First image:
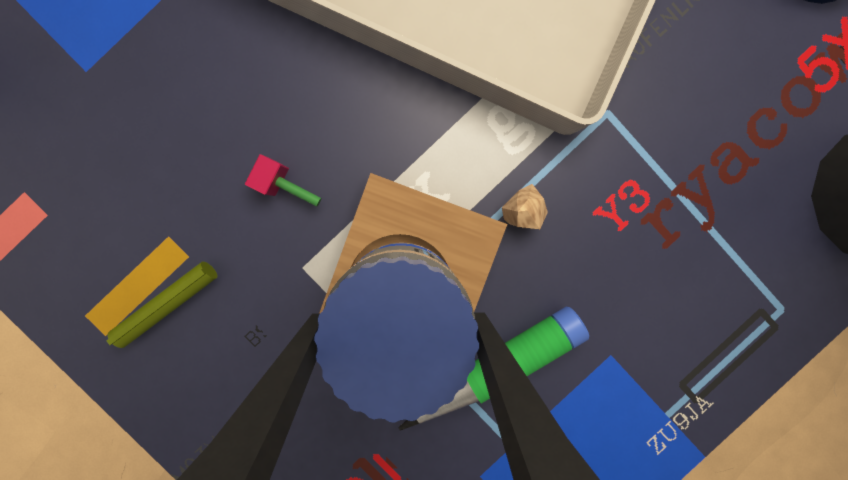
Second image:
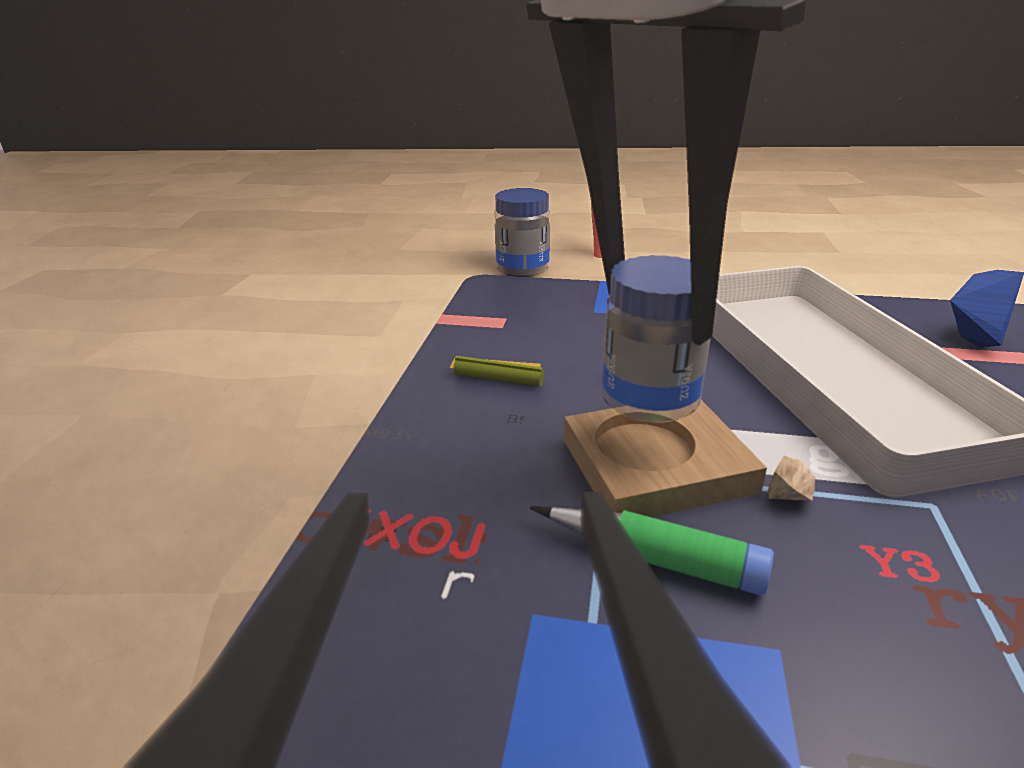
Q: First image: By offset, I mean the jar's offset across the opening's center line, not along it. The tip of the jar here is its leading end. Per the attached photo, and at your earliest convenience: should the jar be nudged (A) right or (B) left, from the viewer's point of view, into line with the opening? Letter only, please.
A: B
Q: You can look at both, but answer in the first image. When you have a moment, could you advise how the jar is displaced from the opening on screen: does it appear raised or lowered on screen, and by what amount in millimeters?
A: Lowered, 0.7 mm
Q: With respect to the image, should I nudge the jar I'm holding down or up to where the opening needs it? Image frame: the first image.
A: up
